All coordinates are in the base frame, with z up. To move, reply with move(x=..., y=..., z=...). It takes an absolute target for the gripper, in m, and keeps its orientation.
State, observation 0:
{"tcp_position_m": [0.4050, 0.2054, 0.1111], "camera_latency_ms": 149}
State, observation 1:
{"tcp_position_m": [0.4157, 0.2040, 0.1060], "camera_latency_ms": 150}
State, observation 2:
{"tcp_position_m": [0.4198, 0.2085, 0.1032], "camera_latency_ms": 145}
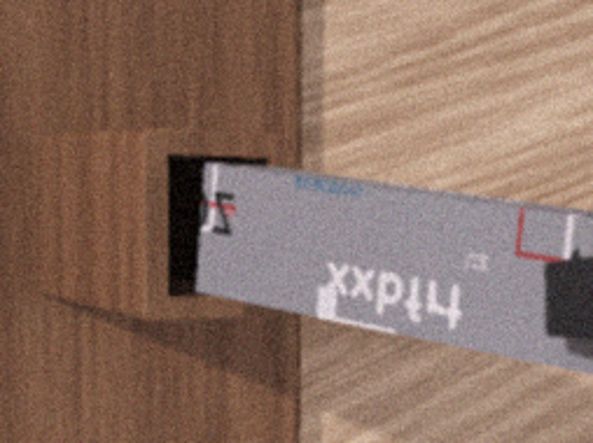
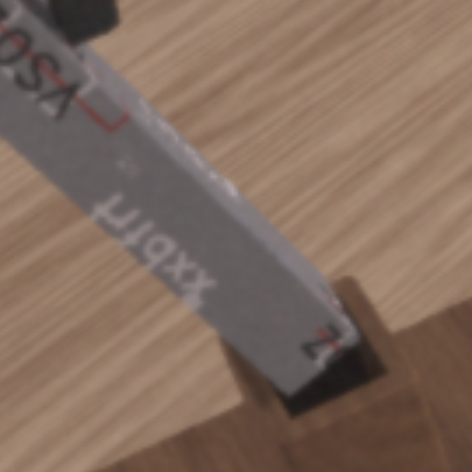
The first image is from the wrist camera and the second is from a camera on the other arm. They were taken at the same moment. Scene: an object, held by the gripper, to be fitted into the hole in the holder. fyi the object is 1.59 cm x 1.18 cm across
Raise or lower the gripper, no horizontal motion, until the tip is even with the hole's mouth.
move(x=0.4198, y=0.2085, z=0.0992)
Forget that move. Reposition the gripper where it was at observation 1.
move(x=0.4157, y=0.2040, z=0.1060)
